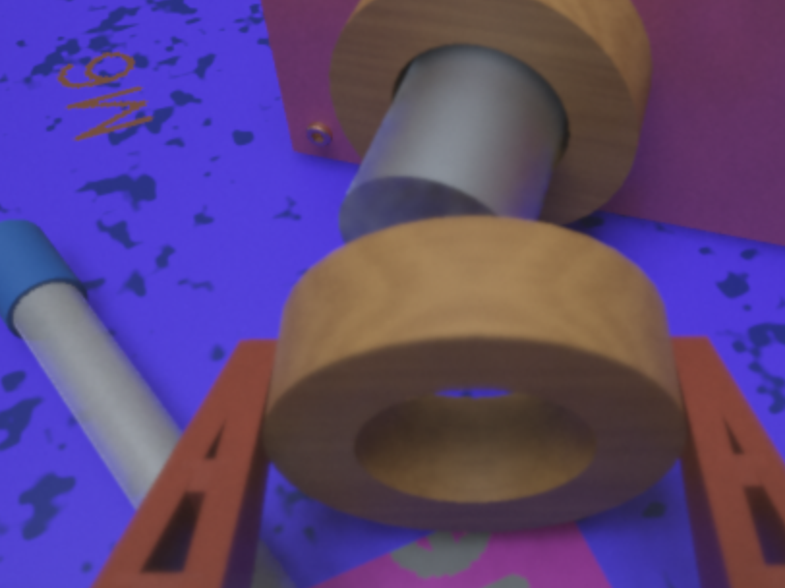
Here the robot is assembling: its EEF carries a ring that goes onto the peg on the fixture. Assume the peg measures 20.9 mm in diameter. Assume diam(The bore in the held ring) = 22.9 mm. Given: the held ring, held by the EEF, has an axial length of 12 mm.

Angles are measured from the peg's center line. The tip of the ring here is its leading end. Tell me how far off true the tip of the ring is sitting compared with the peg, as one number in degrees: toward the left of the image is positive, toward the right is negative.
15°
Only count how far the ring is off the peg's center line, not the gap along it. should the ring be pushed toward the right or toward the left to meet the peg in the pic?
toward the left
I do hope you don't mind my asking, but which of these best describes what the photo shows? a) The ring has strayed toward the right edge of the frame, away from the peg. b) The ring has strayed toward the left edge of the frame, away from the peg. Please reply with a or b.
a
